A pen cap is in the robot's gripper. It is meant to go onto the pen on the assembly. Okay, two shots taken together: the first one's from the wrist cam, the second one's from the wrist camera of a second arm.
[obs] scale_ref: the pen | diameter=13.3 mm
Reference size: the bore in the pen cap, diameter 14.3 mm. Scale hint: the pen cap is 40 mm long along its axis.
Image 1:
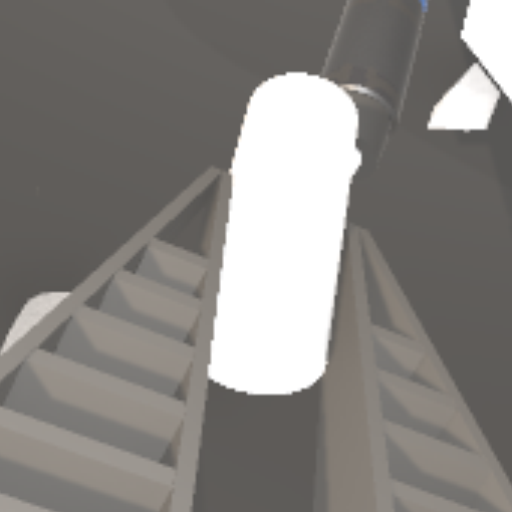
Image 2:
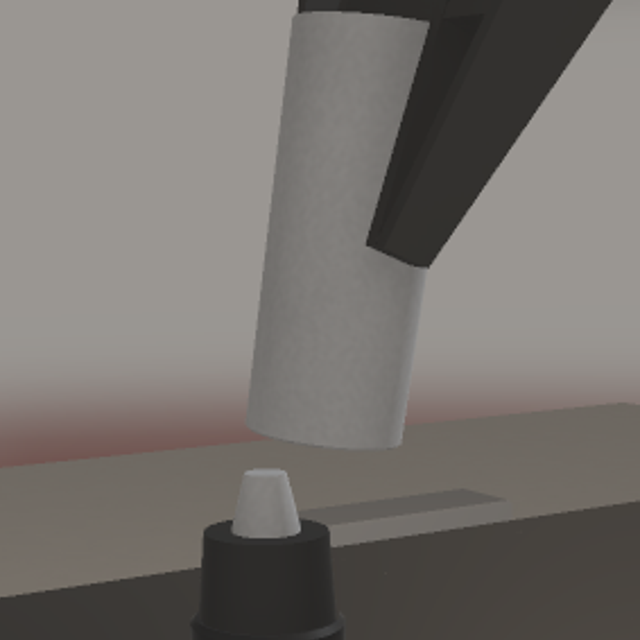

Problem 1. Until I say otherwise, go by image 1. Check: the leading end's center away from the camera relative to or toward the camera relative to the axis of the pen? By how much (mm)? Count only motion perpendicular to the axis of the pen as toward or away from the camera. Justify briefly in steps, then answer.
Image 1: leading end at (303, 115), pen at (333, 182)
Image 2: leading end at (322, 434), pen at (265, 472)
Let g be the gap along the axis, d the offset away from image 1's camera, and s the offset to the right in image 1
s ≈ -7.6 mm
In image 1 it looks -7.9 mm out along the axis: 0.78 g + 0.63 d + 0.02 s = -7.9
In image 2 it looks 3.8 mm out along the axis: 0.98 g - 0.11 d - 0.14 s = 3.8
Solving: g = 1.2 mm, d = -13.8 mm
Answer: Toward, 13.8 mm
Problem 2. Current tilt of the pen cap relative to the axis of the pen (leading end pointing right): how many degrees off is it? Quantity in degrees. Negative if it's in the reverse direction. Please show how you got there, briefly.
Leading end at (303, 115)
30 mm back along its center line: (269, 281)
If it were straight, that would be at (241, 286)
The difference has a component of 24.6 px right
At about 8.11 px/mm, that's 24.6 / 8.11 = 3.0 mm
Its tail end leans asin(3.0 / 30) = 6° that way, so its leading end points left
Answer: -6
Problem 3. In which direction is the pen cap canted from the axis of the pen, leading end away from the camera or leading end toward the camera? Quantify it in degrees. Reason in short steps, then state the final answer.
If it were straight, the pen cap would be seen about 48° from end-on
It's seen about 43° from end-on
Its tail end leans 48 - 43 = 5° toward the camera, so its leading end points away from the camera
Answer: Away, 5 degrees
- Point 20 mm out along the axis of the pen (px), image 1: (301, 289)
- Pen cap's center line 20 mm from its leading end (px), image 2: (348, 238)
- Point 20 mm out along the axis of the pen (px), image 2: (262, 253)
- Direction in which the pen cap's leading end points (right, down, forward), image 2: [-0.11, 0.95, 0.28]
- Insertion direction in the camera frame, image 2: [0.02, 0.97, 0.25]
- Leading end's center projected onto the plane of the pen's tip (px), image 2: (322, 446)
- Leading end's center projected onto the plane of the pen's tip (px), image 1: (305, 109)
